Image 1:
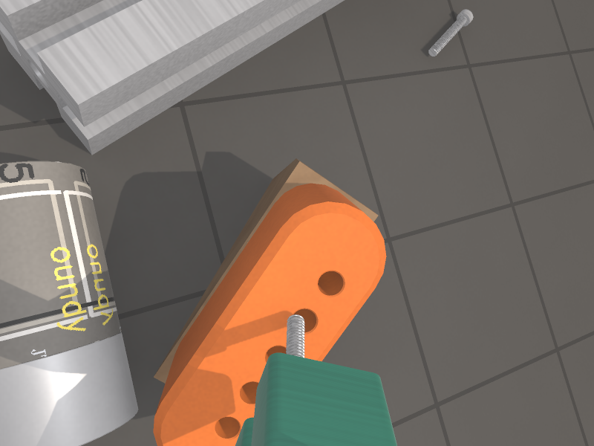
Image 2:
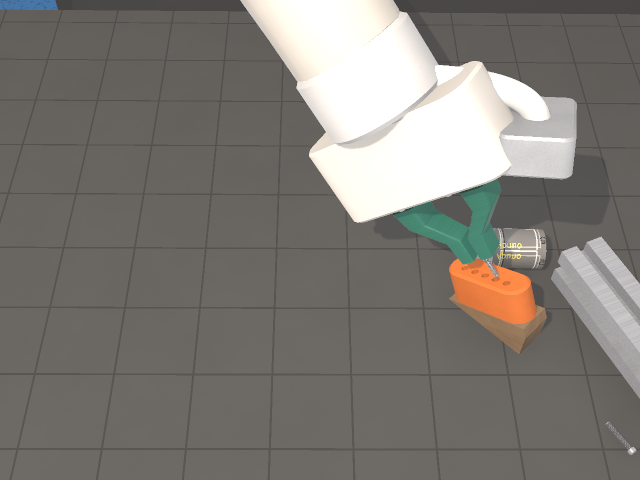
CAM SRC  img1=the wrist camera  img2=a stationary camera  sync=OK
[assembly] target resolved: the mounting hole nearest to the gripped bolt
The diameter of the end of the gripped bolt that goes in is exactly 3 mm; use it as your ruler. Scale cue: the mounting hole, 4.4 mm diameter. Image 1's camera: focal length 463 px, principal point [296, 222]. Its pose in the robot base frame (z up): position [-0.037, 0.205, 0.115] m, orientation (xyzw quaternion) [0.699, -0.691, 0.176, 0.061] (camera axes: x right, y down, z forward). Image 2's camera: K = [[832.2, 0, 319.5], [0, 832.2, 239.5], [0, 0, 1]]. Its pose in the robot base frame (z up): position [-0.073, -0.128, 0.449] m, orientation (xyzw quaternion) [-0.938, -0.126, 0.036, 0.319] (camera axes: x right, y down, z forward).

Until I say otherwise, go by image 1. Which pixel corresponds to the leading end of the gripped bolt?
[295, 320]
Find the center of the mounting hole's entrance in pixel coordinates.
[304, 321]
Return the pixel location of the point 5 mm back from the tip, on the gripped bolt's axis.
[295, 342]
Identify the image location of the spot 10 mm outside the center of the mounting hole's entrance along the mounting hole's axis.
[311, 349]
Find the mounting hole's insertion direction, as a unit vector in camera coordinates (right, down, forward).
[-0.10, -0.22, 0.97]
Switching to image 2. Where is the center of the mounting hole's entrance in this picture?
[495, 279]
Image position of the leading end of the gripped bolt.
[496, 275]
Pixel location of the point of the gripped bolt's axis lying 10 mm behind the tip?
[488, 262]
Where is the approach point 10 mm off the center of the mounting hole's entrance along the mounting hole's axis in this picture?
[492, 266]
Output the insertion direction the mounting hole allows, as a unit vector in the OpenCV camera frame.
[0.29, 0.80, 0.53]
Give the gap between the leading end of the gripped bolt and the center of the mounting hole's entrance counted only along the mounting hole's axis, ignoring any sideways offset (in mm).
1.2 mm
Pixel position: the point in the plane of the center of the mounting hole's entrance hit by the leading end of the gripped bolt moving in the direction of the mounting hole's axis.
[497, 277]
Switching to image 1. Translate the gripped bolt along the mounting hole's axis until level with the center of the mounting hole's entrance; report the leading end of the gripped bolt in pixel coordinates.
[295, 317]
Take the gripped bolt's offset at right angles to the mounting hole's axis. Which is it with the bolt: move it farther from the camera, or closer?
Move it farther from the camera, 1.1 mm.
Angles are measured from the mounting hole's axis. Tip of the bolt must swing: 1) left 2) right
1
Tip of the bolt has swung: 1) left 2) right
2
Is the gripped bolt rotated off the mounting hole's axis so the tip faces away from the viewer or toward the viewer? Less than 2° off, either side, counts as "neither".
toward
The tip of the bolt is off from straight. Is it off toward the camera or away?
toward
